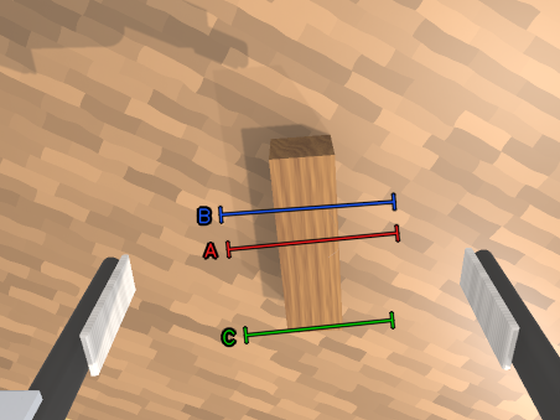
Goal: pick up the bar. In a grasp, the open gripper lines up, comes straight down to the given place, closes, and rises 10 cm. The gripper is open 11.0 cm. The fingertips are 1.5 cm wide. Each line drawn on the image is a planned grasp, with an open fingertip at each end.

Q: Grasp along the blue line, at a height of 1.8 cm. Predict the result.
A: It's held firmly, and lifts cleanly.
